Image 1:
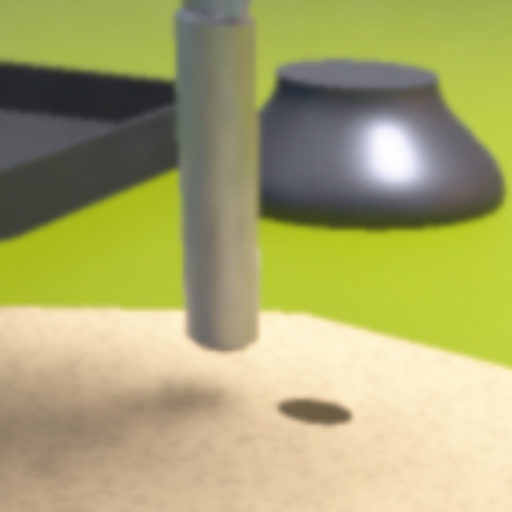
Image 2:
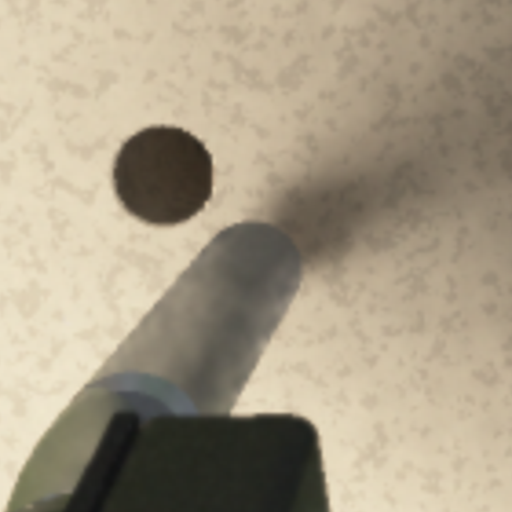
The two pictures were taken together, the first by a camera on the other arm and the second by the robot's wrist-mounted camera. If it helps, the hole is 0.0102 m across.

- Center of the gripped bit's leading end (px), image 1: (222, 342)
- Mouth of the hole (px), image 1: (315, 410)
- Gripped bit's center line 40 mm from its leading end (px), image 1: (215, 36)
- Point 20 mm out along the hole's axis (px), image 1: (331, 269)
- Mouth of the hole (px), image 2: (163, 175)
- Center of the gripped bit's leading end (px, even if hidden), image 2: (252, 268)
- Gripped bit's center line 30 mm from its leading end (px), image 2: (175, 378)
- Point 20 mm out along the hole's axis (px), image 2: (78, 225)
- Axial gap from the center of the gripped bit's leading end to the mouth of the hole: 7 mm
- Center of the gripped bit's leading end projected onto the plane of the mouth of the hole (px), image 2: (273, 249)
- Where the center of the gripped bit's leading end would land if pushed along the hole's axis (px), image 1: (218, 389)

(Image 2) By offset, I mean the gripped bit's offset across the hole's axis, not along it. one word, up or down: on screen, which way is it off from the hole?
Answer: down

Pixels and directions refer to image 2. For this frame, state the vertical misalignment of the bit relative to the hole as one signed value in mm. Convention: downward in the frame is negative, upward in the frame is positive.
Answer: -8 mm

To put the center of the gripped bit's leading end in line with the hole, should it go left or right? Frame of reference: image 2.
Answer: Left

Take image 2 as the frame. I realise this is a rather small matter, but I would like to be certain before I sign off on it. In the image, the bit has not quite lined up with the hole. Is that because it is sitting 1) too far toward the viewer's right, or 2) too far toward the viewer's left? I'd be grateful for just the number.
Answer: 1

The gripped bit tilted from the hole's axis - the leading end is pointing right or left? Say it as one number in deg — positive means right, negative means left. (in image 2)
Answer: -6.2

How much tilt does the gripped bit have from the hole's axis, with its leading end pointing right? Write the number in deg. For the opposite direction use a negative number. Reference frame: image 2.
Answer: -6.2

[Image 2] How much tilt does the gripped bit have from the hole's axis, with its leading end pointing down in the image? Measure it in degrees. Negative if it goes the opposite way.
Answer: 0.0
